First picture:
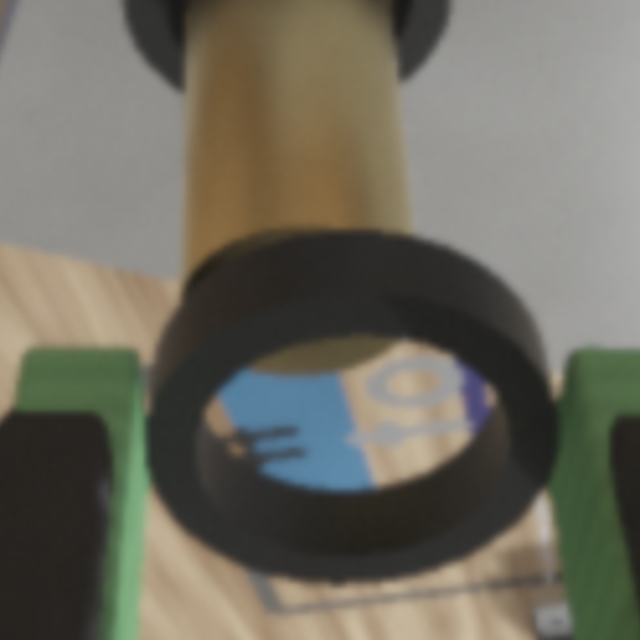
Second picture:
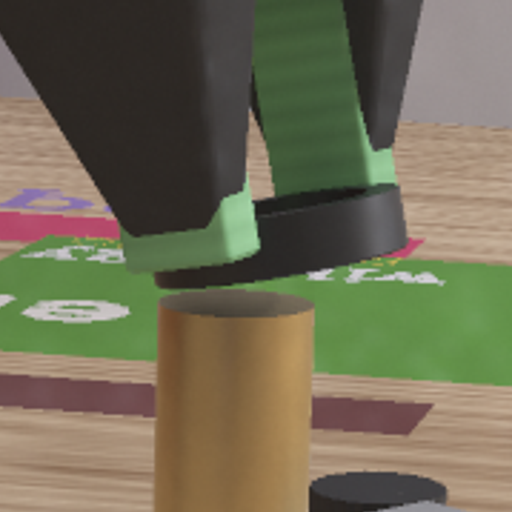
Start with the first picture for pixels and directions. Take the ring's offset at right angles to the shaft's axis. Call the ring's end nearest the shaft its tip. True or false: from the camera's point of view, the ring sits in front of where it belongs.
False

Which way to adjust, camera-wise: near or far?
Near.

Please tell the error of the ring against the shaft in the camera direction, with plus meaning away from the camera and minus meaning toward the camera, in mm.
+4 mm

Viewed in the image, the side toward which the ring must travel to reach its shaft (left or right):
Left

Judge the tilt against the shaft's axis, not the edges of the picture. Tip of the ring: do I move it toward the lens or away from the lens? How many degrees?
Toward the lens, 12°

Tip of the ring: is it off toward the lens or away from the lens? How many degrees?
Away from the lens, 12°
